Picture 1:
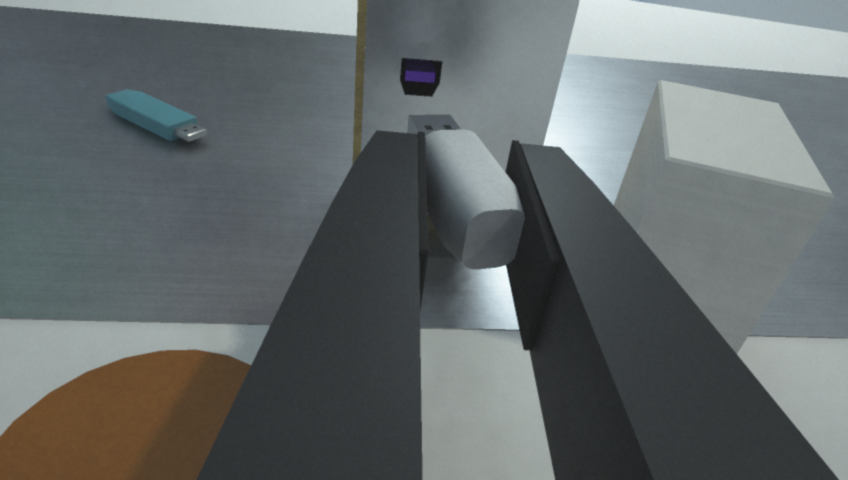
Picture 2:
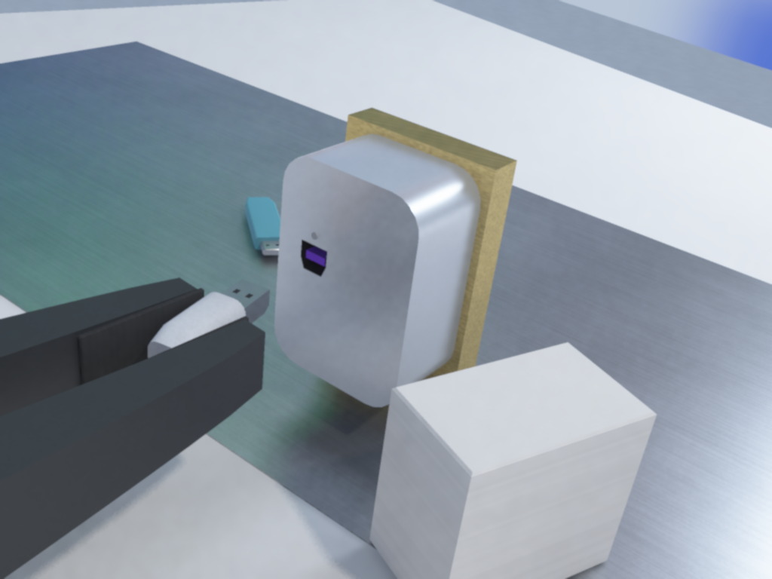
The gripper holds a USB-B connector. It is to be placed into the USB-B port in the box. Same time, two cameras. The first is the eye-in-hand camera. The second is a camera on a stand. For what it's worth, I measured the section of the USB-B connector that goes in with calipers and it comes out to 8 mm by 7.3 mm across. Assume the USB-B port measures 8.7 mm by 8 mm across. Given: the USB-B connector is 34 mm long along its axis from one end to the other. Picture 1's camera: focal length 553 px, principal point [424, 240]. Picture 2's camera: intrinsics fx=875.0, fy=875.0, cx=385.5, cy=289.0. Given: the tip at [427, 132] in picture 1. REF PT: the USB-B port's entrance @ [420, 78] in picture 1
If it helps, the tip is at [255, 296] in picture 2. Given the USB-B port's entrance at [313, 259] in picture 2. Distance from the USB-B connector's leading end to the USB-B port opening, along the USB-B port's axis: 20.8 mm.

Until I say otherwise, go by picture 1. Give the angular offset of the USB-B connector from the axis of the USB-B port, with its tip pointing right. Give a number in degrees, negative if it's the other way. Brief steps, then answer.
Tip at [427, 132]
30 mm back along its center line: [482, 222]
If it were straight, that would be at [443, 222]
The difference has a component of 38.7 px right
At about 6.9 px/mm, that's 38.7 / 6.9 = 5.6 mm
Its tail end leans asin(5.6 / 30) = 11° that way, so its tip points left
Final answer: -11
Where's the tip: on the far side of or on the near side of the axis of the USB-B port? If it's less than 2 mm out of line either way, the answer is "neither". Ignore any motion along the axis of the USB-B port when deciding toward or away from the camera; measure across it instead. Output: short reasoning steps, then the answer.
Picture 1: tip at [427, 132], USB-B port at [420, 78]
Picture 2: tip at [255, 296], USB-B port at [313, 259]
Let g be the gap along the axis, d the offset away from picture 1's camera, and s the offset to the right in picture 1
s ≈ -0.6 mm
In picture 1 it looks 9.9 mm out along the axis: 0.35 g + 0.94 d + 0.01 s = 9.9
In picture 2 it looks 16.5 mm out along the axis: 0.73 g + 0.28 d - 0.62 s = 16.5
Solving: g = 21.1 mm, d = 2.7 mm
Final answer: far side
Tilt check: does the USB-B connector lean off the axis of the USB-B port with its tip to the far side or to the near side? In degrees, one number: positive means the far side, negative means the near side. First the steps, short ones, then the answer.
Tip at [427, 132]
30 mm back along its center line: [482, 222]
If it were straight, that would be at [443, 222]
The difference has a component of 9.5 px to the far side
At about 5.62 px/mm, that's 9.5 / 5.62 = 1.7 mm
Its tail end leans asin(1.7 / 30) = 3° that way, so its tip points to the near side
Final answer: -3
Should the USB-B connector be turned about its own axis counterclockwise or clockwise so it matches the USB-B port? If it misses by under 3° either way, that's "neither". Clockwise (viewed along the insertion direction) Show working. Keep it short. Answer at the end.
Across its tip, its midline runs from [406, 132] to [447, 131]
Matched to the USB-B port, that would run from [406, 132] to [447, 131]
So it's rolled about 0°
Final answer: neither
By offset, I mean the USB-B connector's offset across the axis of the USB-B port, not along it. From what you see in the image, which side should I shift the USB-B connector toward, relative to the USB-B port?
The right
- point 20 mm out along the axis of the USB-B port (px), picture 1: [427, 116]
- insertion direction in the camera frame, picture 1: [-0.07, -0.59, 0.80]
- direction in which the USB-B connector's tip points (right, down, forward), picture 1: [-0.27, -0.59, 0.76]
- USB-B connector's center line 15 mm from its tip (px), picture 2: [219, 324]
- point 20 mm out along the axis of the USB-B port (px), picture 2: [258, 285]
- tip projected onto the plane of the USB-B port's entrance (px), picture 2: [312, 269]
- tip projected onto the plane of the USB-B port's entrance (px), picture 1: [419, 91]
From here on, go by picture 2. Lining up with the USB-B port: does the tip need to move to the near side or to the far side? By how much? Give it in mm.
near side, 1.8 mm
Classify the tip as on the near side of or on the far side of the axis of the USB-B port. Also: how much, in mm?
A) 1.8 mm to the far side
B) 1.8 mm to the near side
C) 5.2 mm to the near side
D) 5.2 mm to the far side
A
